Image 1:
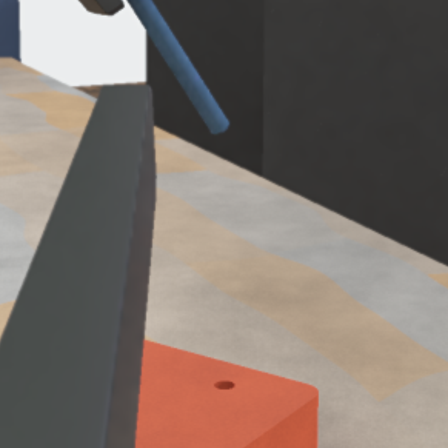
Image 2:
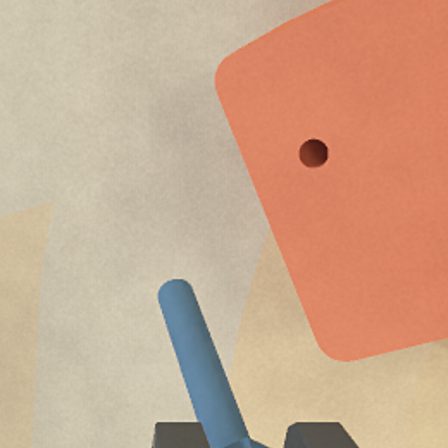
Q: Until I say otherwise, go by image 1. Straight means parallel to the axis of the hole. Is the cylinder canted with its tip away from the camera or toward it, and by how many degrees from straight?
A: Tip away from the camera, 11.0°
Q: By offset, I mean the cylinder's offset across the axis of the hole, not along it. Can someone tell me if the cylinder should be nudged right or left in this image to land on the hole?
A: It should be nudged right.
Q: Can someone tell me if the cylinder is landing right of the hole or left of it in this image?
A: It's landing left of it.
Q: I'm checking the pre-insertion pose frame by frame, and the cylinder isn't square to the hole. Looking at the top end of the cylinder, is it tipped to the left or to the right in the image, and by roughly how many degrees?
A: To the left, about 30.7°
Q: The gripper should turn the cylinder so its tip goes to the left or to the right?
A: So the tip goes to the left.
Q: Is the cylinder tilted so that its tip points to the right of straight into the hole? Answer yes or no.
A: yes
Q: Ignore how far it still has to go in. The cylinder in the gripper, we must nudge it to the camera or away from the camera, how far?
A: To the camera, 2.3 mm.
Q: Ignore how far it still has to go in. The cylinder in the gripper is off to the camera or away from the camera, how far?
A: Away from the camera, 2.3 mm.
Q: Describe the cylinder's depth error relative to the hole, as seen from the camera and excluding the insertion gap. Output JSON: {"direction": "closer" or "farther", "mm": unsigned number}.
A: {"direction": "farther", "mm": 2.3}
